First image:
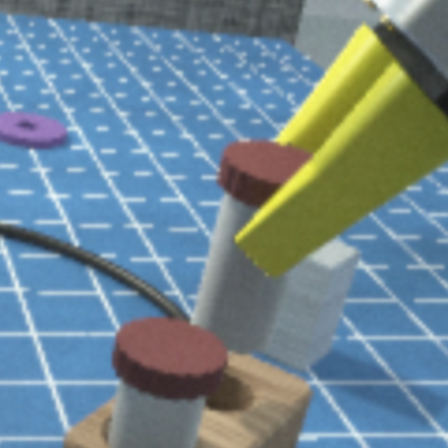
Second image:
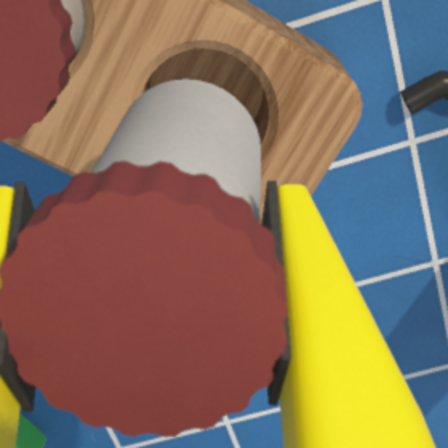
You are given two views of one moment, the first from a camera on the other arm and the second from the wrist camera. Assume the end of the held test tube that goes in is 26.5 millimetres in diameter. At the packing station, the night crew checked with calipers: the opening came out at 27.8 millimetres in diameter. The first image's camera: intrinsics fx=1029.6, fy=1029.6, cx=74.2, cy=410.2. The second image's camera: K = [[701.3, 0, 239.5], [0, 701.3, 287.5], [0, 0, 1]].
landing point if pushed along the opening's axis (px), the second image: (193, 118)
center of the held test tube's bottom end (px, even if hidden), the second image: (189, 150)
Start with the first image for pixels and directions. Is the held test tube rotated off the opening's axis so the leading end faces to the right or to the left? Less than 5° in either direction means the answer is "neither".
neither
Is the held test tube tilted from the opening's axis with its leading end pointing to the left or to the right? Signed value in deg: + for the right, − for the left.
-2
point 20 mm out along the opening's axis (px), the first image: (228, 334)
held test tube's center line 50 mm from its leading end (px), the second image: (151, 286)
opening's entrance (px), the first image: (215, 386)
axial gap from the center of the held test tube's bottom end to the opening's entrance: 22 mm
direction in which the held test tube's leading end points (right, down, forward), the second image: [0.03, -0.51, 0.86]
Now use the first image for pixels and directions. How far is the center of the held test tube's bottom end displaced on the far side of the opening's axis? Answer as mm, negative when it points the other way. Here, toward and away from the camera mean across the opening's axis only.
-2
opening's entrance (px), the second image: (204, 118)
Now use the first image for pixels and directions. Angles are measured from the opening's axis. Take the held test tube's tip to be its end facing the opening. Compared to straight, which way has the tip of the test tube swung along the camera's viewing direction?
Away from the camera
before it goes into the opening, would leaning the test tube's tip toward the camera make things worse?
no
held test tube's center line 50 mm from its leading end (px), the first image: (271, 190)
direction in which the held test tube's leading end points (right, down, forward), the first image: [-0.15, 0.80, 0.59]
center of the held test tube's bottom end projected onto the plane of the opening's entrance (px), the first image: (216, 389)
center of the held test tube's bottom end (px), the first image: (230, 333)
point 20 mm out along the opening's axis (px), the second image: (201, 147)
